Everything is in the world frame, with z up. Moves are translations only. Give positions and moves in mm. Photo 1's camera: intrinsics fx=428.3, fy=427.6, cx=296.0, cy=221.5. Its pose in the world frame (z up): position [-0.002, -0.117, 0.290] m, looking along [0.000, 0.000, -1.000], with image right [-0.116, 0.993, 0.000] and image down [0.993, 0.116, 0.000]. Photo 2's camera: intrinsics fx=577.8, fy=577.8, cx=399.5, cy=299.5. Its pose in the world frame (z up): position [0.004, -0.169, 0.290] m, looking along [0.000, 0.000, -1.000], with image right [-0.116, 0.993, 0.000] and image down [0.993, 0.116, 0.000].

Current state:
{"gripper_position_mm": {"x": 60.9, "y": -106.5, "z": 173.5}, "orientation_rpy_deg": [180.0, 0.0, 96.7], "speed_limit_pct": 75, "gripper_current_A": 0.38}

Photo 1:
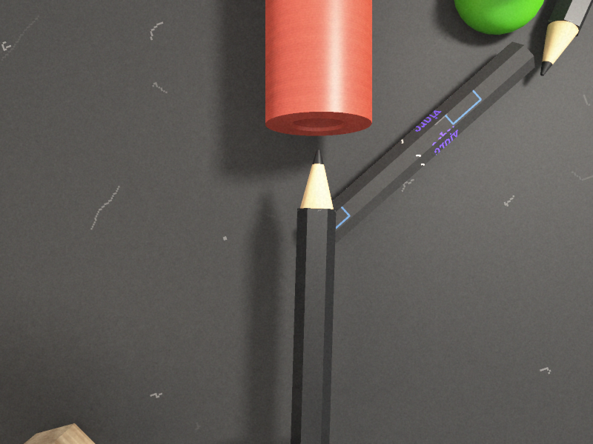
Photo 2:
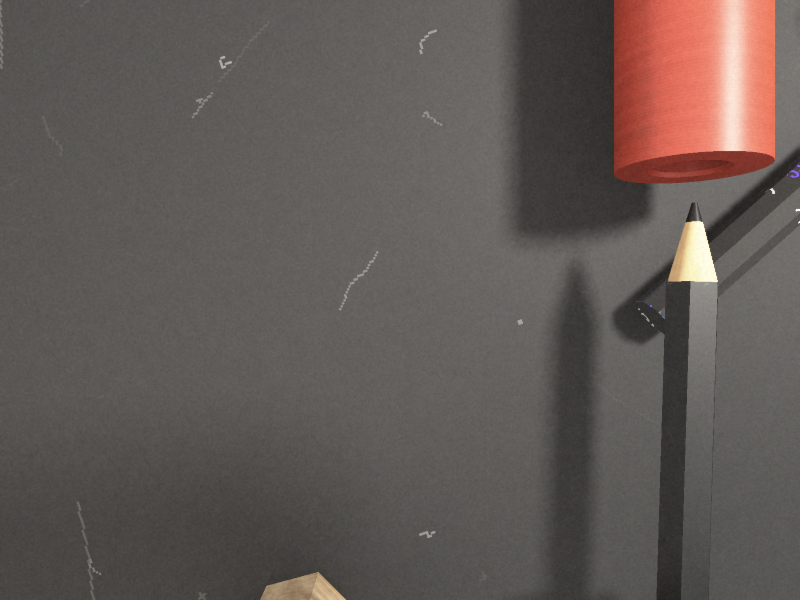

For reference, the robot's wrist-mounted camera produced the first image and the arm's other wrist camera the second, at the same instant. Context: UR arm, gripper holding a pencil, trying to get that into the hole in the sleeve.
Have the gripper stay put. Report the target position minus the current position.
{"x": 0.0, "y": 0.0, "z": 0.0}
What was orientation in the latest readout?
[180.0, 0.0, 96.7]
